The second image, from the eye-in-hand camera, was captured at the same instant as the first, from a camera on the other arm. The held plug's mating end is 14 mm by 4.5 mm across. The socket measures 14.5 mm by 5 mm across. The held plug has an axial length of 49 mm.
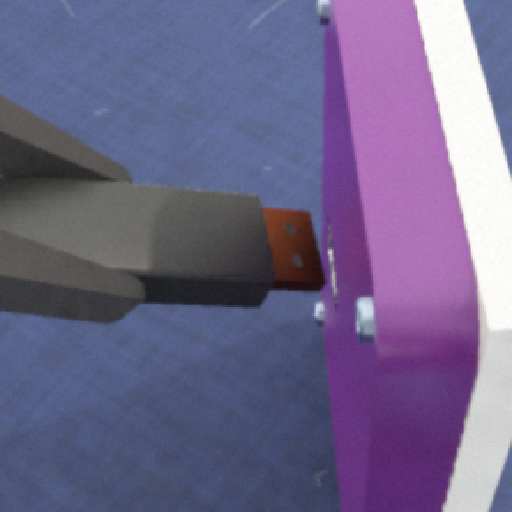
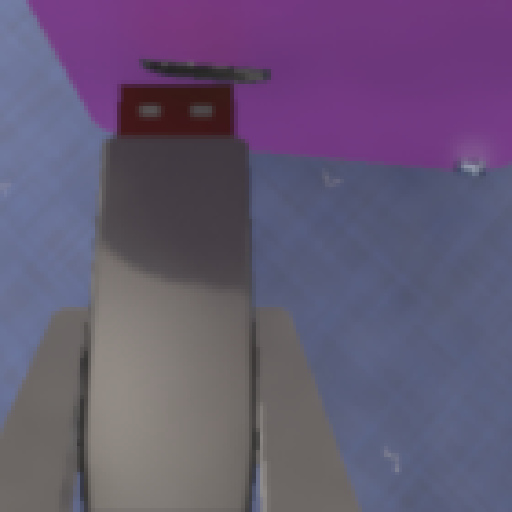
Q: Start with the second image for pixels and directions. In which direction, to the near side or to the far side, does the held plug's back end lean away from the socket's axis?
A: near side
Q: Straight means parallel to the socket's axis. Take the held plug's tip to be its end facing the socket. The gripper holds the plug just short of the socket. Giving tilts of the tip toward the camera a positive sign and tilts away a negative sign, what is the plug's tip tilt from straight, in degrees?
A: -21.0°
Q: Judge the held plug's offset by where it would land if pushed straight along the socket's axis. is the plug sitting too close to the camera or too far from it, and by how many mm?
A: too far from the camera, 1.6 mm
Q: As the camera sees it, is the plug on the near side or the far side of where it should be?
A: the far side
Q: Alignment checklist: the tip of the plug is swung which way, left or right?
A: left
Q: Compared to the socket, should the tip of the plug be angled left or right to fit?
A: Right.
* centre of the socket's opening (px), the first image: (332, 265)
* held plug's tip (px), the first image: (313, 254)
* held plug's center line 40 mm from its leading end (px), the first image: (57, 237)
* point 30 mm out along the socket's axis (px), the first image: (138, 276)
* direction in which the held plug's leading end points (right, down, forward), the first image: [0.92, 0.06, 0.38]
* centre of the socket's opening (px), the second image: (205, 72)
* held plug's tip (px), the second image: (177, 93)
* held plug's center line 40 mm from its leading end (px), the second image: (169, 425)
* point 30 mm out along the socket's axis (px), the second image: (175, 329)
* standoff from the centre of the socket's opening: 2.6 mm
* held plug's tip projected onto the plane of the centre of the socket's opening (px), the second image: (179, 73)
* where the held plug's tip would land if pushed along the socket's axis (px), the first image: (330, 253)
